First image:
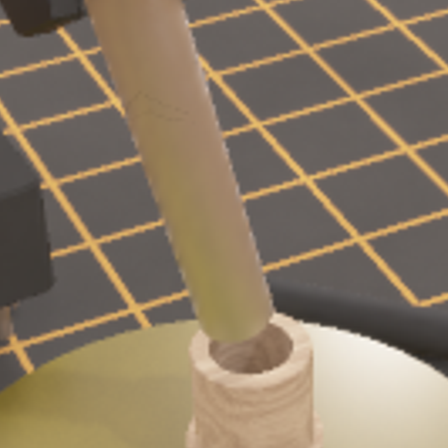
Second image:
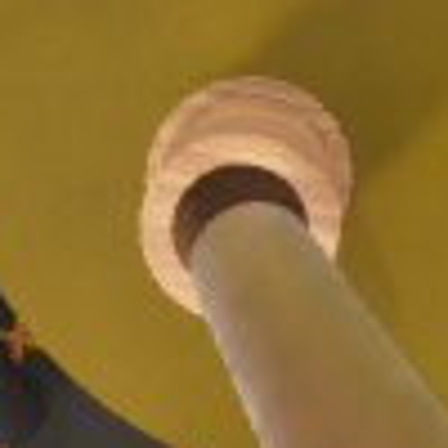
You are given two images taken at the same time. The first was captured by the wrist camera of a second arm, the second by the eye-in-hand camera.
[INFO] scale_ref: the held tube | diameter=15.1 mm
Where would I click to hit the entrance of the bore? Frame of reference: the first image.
(250, 347)
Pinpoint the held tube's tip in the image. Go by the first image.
(236, 313)
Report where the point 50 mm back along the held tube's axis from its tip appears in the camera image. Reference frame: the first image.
(172, 120)
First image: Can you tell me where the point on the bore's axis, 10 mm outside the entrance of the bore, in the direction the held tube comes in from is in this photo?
(248, 307)
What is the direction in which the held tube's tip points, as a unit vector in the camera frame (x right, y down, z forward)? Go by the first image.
[0.22, 0.63, 0.75]
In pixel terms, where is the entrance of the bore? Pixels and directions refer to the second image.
(240, 230)
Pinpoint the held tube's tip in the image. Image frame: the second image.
(253, 264)
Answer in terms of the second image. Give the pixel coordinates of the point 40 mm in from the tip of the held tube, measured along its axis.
(337, 407)
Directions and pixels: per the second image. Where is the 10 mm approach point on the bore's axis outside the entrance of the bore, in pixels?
(235, 256)
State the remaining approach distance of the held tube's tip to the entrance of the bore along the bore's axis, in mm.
8.7 mm
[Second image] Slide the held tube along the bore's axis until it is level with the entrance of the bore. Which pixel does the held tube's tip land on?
(256, 241)
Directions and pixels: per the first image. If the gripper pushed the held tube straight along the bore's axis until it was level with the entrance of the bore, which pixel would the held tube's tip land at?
(238, 347)
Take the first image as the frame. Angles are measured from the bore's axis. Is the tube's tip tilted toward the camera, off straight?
No.
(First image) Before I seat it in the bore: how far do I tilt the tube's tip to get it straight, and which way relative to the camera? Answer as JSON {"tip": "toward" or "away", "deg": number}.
{"tip": "toward", "deg": 7.6}
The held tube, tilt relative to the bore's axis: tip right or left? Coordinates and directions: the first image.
right
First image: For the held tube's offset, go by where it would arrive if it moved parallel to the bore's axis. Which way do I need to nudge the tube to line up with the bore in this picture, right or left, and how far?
Right, 2.5 mm
